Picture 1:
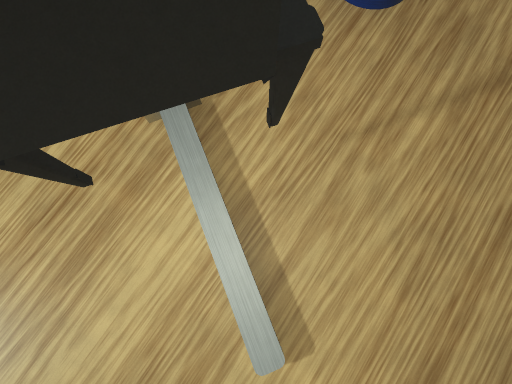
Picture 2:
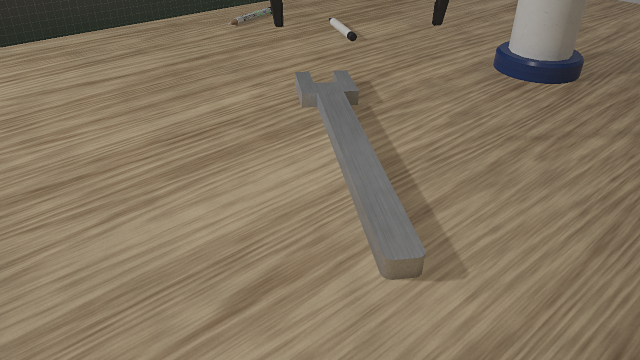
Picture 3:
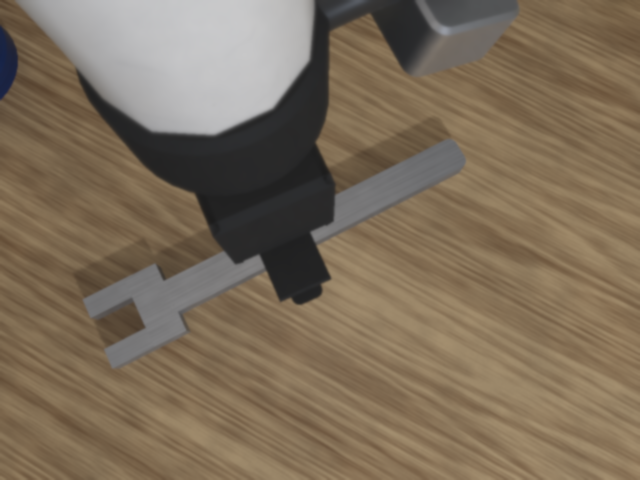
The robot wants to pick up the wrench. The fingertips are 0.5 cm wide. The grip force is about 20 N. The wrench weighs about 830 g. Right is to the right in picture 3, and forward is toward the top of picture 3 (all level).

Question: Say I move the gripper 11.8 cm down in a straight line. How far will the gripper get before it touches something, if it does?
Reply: About 9.6 cm
